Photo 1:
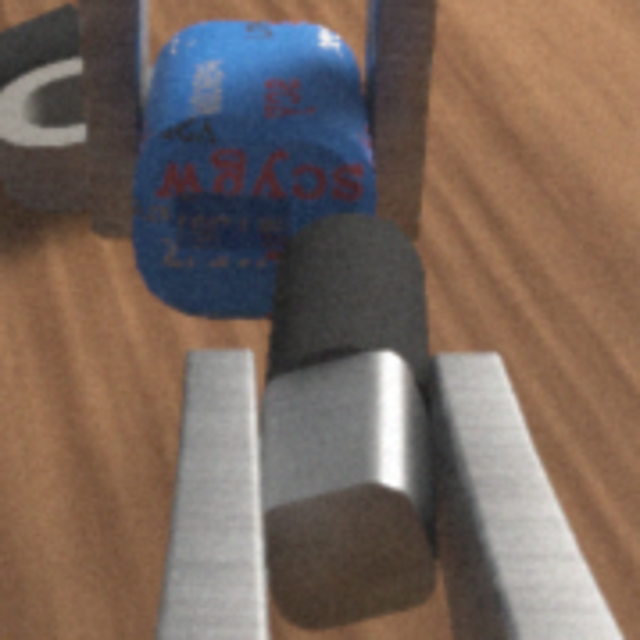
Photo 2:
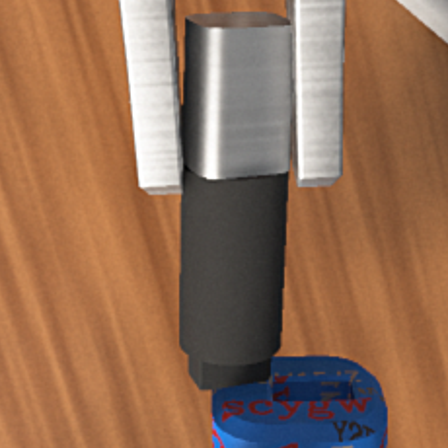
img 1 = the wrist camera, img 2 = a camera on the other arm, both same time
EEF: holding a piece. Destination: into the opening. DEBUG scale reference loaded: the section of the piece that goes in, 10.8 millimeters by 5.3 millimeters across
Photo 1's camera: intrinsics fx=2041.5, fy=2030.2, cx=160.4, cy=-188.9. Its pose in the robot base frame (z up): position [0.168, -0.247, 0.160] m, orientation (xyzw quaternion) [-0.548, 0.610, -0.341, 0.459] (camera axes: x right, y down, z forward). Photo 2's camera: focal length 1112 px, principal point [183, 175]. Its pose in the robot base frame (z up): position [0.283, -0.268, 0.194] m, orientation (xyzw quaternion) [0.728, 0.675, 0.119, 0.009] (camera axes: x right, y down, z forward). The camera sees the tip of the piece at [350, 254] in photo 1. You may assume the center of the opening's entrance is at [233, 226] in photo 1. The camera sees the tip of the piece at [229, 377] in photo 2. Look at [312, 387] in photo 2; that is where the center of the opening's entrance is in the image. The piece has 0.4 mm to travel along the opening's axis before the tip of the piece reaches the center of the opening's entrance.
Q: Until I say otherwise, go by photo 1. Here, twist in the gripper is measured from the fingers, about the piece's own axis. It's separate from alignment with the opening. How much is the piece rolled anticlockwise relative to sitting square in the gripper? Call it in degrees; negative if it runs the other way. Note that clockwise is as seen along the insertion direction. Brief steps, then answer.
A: Across its tip, its midline runs from [300, 268] to [400, 240]
Square in the fingers, that would run from [297, 252] to [402, 256]
So it's rolled about 19° anticlockwise
Final answer: +19
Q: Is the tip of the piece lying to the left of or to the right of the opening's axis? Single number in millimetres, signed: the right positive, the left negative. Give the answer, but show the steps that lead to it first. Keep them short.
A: Tip at [350, 254], opening at [233, 226]
Gap along the axis ≈ 0.4 mm
Pushed straight in, it lands at [350, 252]
Its miss has a component of 116.0 px to the right
Scale that way ≈ 10.13 px/mm
Offset = 116.0 / 10.13 = 11.5 mm
Final answer: +11.5
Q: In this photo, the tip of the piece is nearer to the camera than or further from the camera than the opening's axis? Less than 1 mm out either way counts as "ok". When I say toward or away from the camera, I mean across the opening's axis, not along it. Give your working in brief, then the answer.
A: Photo 1: tip at [350, 254], opening at [233, 226]
Photo 2: tip at [229, 377], opening at [312, 387]
Let g be the gap along the axis, d the offset away from photo 1's camera, and s the offset to the right in photo 1
s ≈ 11.4 mm
In photo 1 it looks 2.2 mm out along the axis: 0.4 g + 0.91 d - 0.06 s = 2.2
In photo 2 it looks 1.1 mm out along the axis: 0.86 g + 0.5 d - 0.07 s = 1.1
Solving: g = 0.5 mm, d = 3.0 mm
Final answer: Further
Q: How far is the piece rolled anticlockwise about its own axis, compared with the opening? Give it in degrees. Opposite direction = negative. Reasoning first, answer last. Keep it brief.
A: Across its tip, its midline runs from [300, 268] to [400, 240]
Matched to the opening, that would run from [297, 252] to [402, 256]
So it's rolled about 19° anticlockwise
Final answer: +19
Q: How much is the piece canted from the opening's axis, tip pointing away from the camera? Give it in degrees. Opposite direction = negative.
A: -1
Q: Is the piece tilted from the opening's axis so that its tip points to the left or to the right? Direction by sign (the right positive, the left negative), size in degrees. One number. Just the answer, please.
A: +3
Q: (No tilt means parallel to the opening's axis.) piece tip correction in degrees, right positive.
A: -3
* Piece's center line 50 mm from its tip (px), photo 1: [344, 548]
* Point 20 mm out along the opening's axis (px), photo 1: [229, 316]
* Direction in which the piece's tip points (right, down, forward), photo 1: [0.10, -0.23, 0.97]
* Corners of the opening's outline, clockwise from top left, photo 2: [270, 378], [350, 376], [355, 397], [272, 399]
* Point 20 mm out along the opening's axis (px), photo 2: [313, 256]
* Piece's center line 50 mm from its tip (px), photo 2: [239, 28]
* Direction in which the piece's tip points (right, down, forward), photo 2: [-0.01, 0.95, 0.31]
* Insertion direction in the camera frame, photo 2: [0.03, 0.94, 0.33]
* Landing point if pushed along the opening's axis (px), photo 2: [229, 380]
